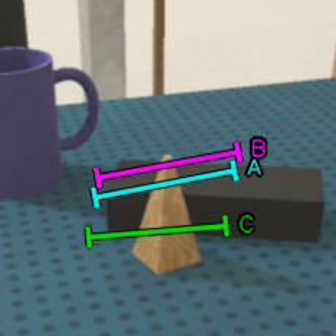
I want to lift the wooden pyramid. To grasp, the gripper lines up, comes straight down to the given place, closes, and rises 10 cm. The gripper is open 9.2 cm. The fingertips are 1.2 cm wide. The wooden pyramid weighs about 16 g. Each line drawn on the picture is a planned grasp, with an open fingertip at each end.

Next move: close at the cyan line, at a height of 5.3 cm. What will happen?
It's held firmly, and lifts cleanly.
